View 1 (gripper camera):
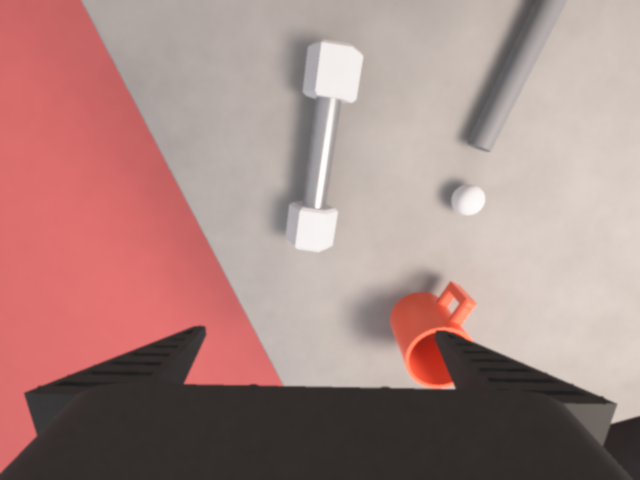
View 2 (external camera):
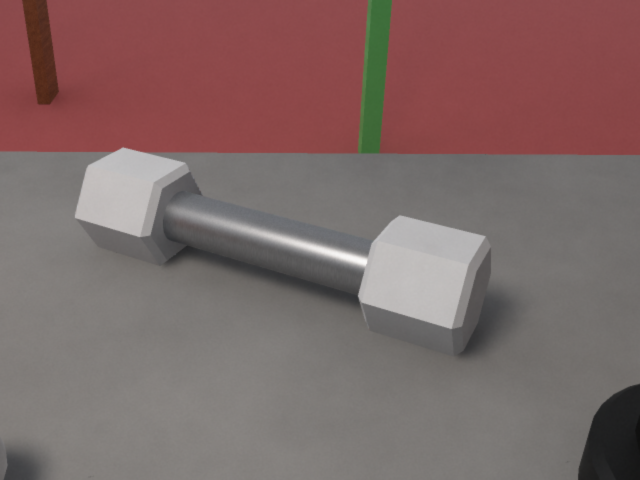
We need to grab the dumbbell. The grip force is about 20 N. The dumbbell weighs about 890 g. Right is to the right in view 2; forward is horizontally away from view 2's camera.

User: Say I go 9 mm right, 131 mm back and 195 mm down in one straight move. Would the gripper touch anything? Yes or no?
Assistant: No
